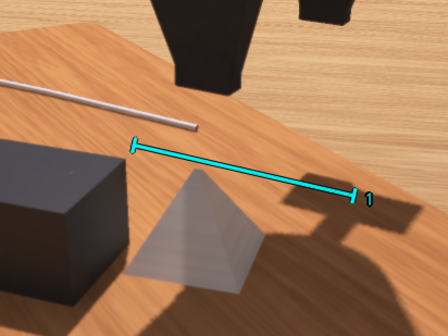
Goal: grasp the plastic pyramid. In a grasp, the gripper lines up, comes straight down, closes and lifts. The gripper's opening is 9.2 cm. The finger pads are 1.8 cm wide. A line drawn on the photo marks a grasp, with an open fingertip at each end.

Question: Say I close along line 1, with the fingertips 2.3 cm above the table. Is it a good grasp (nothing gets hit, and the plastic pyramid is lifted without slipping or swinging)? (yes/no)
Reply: no
